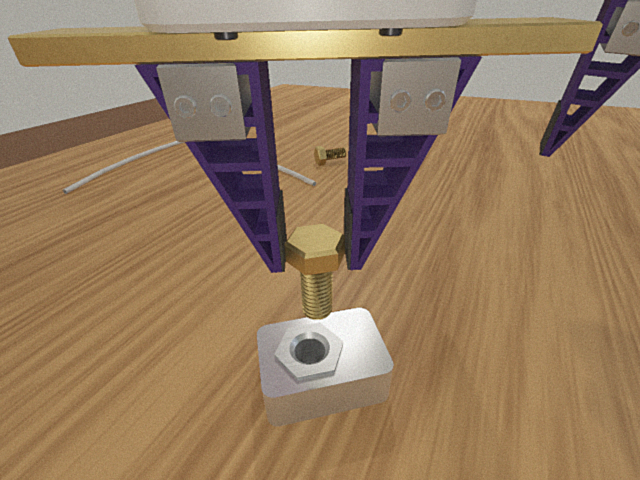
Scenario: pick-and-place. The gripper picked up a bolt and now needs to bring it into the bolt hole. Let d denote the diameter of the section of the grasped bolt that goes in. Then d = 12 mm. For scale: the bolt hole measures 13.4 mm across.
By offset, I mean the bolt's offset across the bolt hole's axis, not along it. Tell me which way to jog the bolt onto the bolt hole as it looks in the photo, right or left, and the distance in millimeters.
Left, 3.8 millimeters
